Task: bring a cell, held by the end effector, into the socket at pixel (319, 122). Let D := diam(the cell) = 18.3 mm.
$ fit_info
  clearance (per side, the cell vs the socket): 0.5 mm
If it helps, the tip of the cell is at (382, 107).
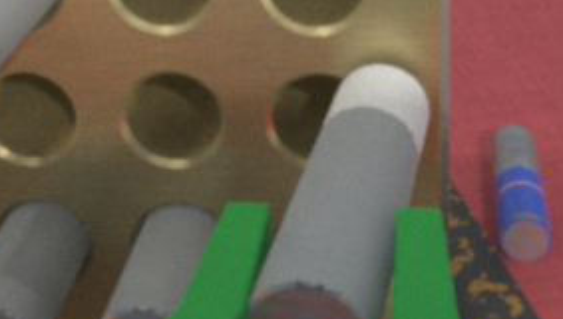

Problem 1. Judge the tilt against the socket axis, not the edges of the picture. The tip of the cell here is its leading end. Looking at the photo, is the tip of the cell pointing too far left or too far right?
It's pointing too far right.
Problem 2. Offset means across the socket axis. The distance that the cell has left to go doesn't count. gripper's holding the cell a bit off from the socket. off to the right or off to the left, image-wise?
to the right
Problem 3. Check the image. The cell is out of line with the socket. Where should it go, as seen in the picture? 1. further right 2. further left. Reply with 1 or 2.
2
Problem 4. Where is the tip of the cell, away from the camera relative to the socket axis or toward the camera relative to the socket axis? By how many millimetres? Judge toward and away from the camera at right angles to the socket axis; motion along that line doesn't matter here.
6.7 mm toward
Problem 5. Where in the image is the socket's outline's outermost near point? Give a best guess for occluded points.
(325, 78)
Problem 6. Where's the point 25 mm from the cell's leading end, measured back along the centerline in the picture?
(359, 178)
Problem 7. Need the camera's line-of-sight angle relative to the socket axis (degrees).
31
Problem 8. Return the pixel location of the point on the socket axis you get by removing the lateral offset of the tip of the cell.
(318, 128)
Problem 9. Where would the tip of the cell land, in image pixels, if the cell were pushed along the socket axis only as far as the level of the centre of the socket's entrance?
(382, 101)
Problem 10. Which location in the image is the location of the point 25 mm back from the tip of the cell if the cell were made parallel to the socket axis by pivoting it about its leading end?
(375, 181)
